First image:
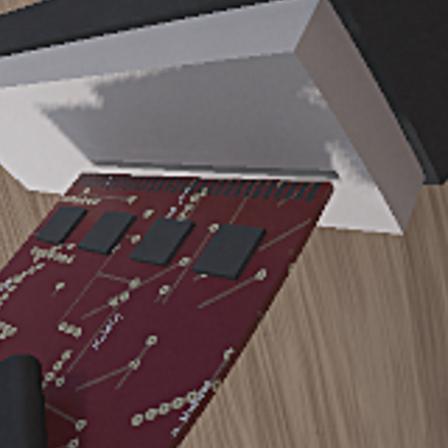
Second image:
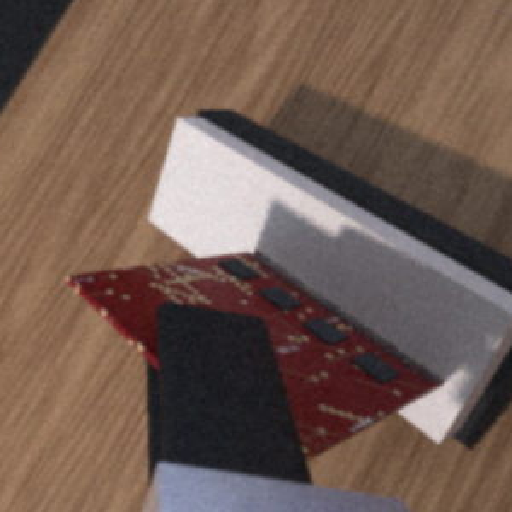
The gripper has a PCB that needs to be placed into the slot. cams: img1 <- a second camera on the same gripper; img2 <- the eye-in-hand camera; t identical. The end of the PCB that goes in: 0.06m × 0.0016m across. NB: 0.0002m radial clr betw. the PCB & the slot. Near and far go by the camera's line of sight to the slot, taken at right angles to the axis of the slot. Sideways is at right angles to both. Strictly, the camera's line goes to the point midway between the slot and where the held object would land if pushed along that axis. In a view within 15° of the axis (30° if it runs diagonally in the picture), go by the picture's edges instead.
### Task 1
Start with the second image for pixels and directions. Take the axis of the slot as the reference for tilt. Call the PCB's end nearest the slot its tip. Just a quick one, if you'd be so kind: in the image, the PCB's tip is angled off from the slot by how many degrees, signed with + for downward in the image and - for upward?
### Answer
+2°
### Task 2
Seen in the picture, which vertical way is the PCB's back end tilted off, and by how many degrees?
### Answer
Up, 2°
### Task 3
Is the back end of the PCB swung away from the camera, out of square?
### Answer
No
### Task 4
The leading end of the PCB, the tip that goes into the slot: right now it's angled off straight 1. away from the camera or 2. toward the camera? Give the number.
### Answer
1
